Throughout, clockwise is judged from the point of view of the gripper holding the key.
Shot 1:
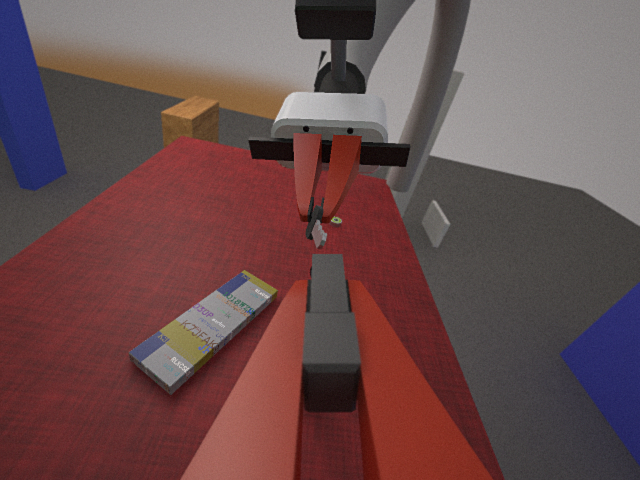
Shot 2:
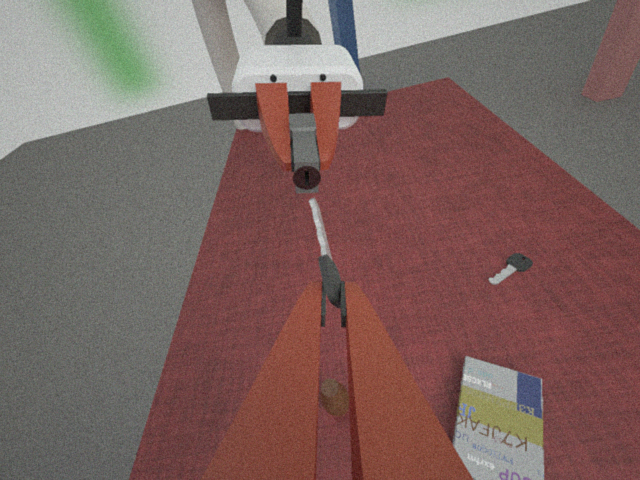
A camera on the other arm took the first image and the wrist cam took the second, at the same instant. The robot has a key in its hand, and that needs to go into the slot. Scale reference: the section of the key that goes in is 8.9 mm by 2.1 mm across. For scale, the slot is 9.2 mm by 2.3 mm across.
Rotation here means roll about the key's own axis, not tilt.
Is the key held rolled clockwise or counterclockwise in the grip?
counterclockwise
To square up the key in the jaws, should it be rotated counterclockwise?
no
